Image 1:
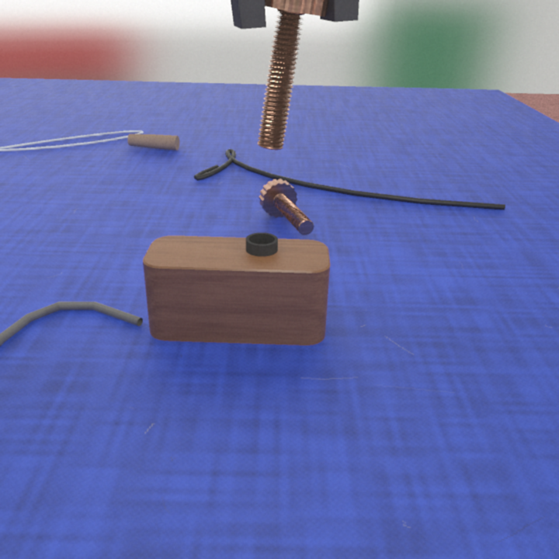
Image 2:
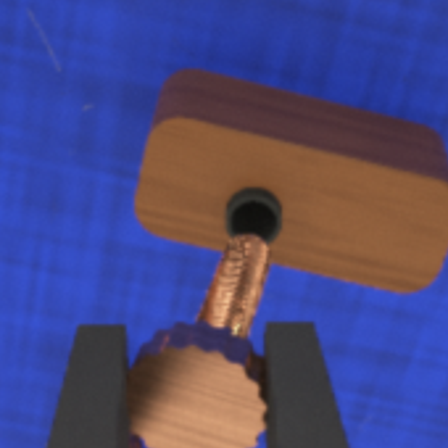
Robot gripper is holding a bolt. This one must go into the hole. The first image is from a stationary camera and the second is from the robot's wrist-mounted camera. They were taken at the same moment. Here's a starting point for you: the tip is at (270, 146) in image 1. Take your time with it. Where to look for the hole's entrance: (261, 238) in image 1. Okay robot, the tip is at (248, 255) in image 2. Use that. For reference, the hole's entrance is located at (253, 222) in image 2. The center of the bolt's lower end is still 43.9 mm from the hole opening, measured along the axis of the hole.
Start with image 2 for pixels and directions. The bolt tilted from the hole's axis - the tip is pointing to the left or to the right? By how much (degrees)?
right, 8°
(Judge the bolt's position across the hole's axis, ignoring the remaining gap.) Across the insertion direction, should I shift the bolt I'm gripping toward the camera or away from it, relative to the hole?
I should shift it away from the camera.
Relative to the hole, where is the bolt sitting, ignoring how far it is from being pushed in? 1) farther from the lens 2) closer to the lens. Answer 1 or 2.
2
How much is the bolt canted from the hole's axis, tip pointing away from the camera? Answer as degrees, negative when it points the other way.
0
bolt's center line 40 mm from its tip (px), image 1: (287, 31)
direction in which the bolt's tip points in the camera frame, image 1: [-0.16, 0.88, 0.44]
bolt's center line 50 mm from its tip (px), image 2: (198, 393)
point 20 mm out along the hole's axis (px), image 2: (251, 261)
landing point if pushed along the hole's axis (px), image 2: (253, 167)
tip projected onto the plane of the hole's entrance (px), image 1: (268, 252)
